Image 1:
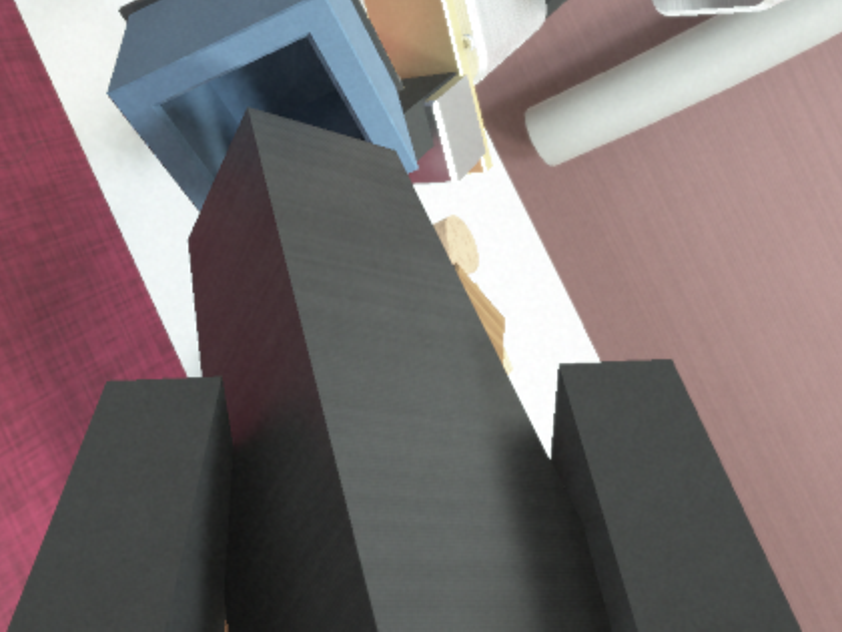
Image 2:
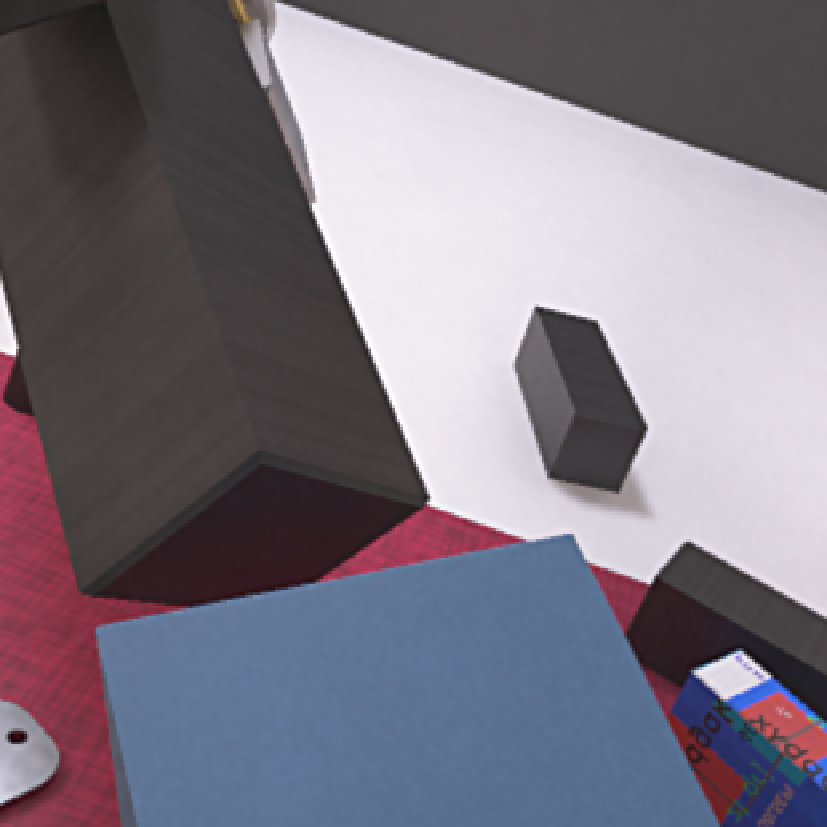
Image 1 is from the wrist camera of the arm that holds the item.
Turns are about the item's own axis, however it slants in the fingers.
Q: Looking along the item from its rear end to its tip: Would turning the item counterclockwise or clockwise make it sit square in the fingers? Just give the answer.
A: counterclockwise
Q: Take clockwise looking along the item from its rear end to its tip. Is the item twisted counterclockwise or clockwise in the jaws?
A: clockwise
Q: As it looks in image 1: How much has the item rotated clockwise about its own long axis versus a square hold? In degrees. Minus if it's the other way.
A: +29
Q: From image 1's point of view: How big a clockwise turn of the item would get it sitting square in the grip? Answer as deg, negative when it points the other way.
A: -29
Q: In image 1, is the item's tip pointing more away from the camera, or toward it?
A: away
